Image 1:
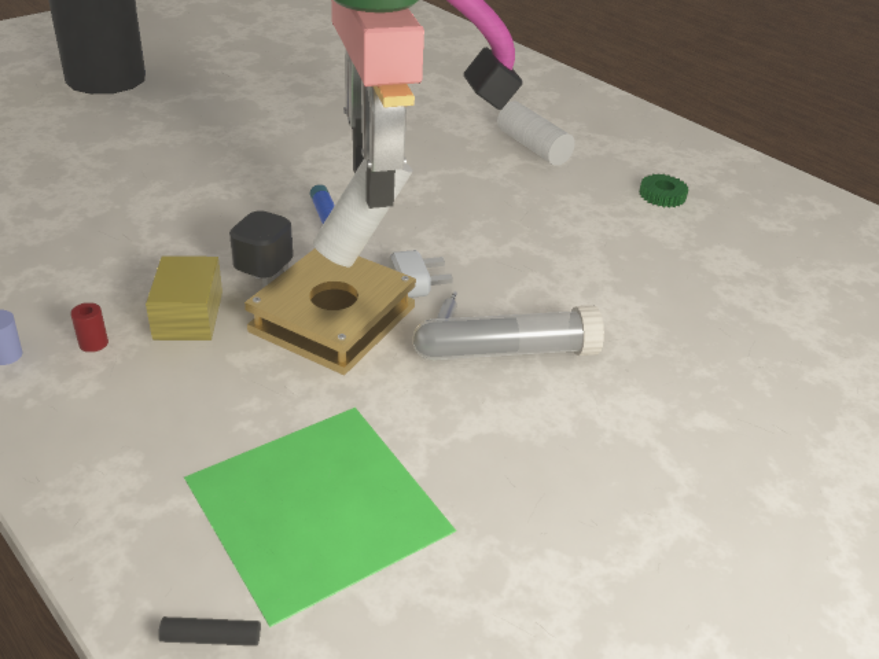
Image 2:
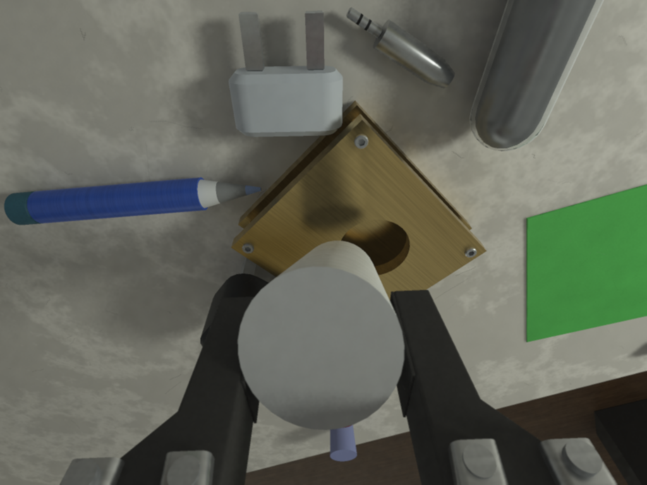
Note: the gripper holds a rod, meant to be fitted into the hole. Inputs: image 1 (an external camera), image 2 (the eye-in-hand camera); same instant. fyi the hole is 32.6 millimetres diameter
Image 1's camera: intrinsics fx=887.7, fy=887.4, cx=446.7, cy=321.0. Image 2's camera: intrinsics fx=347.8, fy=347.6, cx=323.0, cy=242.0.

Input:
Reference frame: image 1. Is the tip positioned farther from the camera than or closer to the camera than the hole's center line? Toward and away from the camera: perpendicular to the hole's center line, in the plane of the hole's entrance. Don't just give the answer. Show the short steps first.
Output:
Image 1: tip at [332, 252], hole at [333, 295]
Image 2: tip at [337, 278], hole at [374, 249]
Let g be the gap along the axis, d the offset away from image 1's camera, and s the offset to the right in image 1
s ≈ 0.0 mm
In image 1 it looks 28.5 mm out along the axis: 0.8 g + 0.6 d = 28.5
In image 2 it looks -16.8 mm across the axis (right is positive): -0.92 d + 0.39 s = -16.8
Solving: g = 21.9 mm, d = 18.3 mm
Answer: farther
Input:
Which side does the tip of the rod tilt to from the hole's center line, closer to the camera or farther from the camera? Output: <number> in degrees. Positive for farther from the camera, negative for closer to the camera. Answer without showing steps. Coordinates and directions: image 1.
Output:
-12
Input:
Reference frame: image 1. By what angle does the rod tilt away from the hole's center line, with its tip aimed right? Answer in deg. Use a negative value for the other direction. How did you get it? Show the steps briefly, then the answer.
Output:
Tip at [332, 252]
30 mm back along its center line: [355, 216]
If it were straight, that would be at [331, 214]
The difference has a component of 24.1 px right
At about 1.54 px/mm, that's 24.1 / 1.54 = 15.6 mm
Its tail end leans asin(15.6 / 30) = 31° that way, so its tip points left
Answer: -31
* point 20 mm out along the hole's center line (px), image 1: [333, 271]
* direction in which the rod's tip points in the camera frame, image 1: [-0.55, 0.78, 0.31]
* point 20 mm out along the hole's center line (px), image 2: [381, 279]
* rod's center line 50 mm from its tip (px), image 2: [329, 311]
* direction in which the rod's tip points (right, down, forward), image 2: [0.08, -0.07, 0.99]
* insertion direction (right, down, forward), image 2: [-0.03, -0.60, 0.80]
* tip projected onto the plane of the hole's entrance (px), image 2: [334, 245]
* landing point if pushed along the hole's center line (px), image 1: [333, 279]
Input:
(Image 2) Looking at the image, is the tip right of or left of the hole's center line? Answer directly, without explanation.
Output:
left
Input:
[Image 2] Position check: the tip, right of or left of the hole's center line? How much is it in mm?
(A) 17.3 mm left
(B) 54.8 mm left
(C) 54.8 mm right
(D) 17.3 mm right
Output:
A
